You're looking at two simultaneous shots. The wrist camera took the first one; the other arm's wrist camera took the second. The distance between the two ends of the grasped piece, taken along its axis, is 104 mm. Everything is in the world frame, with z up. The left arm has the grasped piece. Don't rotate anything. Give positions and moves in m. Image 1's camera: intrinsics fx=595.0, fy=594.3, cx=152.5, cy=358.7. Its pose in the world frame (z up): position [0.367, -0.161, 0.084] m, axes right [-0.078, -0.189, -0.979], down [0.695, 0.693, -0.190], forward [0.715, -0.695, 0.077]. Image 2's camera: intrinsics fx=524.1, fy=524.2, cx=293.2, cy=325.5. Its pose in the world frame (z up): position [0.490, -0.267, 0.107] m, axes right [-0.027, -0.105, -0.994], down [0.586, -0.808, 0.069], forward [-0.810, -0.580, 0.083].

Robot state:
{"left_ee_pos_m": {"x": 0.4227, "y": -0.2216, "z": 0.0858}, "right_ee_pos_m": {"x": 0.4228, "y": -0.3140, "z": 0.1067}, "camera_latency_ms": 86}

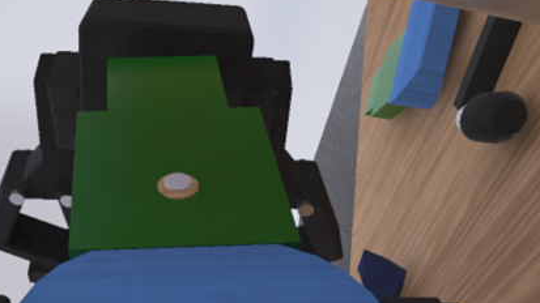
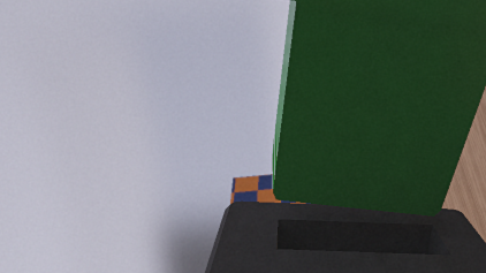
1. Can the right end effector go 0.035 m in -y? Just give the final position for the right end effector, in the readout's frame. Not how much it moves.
{"x": 0.4228, "y": -0.3490, "z": 0.1067}

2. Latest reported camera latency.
86 ms
